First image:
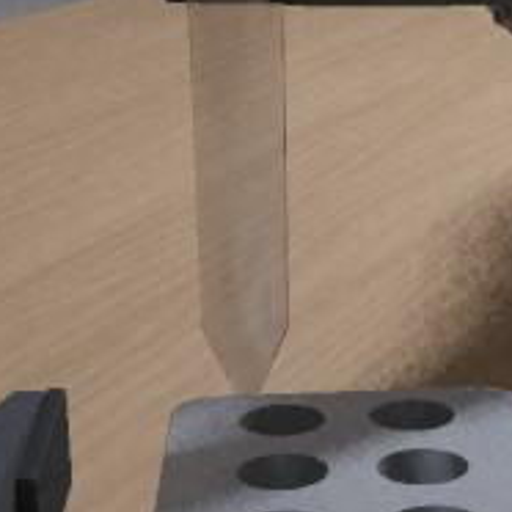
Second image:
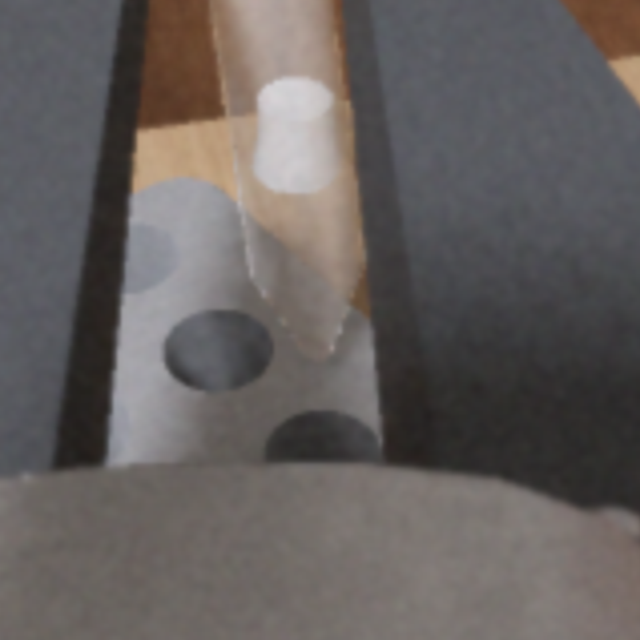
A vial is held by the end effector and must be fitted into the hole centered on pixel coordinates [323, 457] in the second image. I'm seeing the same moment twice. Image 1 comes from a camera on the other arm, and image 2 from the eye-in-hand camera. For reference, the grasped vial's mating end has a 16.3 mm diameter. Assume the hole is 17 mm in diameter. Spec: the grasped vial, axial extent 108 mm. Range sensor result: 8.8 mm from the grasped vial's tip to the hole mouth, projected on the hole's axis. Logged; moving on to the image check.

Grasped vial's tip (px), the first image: (247, 395)
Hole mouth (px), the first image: (282, 419)
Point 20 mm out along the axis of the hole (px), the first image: (278, 323)
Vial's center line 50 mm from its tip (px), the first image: (240, 145)
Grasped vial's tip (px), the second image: (318, 350)
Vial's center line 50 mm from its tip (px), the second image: (276, 37)
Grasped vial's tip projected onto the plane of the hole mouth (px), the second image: (319, 397)
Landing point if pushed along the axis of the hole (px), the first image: (249, 437)
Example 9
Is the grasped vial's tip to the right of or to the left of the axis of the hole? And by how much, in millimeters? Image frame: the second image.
Left, 0.4 mm
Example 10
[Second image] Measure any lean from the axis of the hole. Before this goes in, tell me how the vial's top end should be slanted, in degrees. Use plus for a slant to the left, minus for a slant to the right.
-5.8°
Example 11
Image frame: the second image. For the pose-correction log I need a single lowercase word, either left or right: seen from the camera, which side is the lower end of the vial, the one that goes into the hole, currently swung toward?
right
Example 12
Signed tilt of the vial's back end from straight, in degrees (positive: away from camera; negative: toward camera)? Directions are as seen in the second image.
+5.4°
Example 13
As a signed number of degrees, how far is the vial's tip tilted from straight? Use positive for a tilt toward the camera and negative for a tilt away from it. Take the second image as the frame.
+5.4°
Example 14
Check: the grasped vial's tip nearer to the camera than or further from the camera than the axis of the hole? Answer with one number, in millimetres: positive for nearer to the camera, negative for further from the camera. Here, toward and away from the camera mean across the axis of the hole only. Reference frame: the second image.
-10.8
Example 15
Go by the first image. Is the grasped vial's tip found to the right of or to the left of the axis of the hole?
Left
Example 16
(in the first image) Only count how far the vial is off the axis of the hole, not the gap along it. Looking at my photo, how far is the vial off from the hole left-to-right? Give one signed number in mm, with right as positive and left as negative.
-6.5 mm
